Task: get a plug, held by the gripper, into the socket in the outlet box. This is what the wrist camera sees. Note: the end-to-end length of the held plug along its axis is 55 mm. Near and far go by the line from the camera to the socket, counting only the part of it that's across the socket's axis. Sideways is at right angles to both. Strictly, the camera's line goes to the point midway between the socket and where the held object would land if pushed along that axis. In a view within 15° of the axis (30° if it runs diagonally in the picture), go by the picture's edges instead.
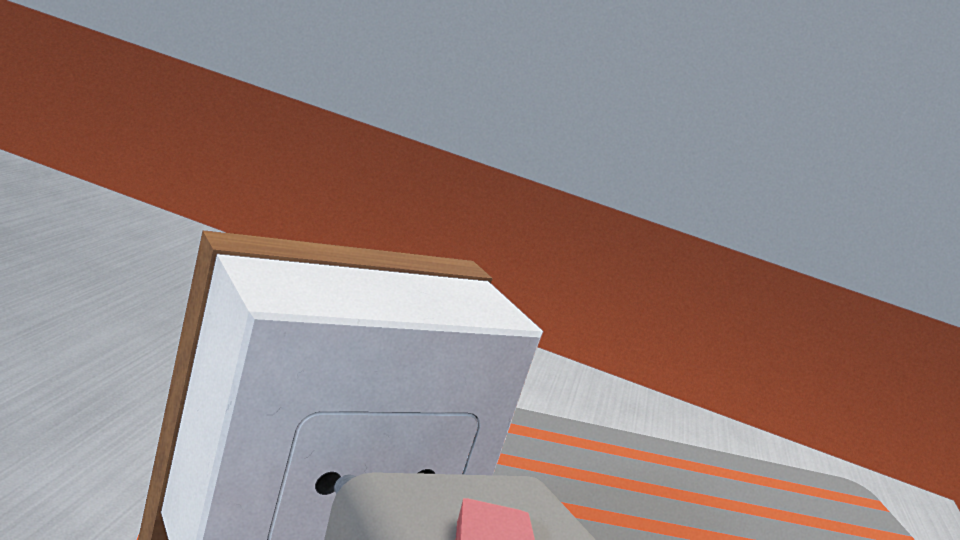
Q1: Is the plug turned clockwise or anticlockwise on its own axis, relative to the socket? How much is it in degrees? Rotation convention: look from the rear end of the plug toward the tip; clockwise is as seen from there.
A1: 0°
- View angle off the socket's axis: 43°
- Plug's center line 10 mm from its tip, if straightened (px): (420, 521)
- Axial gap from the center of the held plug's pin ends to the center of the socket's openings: 6 mm

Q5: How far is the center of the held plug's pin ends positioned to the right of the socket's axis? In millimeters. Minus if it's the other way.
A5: 3
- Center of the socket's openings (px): (377, 481)
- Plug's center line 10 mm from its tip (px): (417, 515)

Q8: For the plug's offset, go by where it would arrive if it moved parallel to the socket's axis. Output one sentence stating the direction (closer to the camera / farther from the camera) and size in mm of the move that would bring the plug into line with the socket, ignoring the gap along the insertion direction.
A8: Move it 2 mm farther from the camera.

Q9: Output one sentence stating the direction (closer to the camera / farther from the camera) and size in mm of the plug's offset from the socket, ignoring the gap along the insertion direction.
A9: The plug is 2 mm closer to the camera.
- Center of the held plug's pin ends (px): (397, 485)

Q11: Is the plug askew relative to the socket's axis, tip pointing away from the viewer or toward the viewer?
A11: Away

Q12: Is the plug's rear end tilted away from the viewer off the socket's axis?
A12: No
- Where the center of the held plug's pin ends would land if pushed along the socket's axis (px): (385, 466)
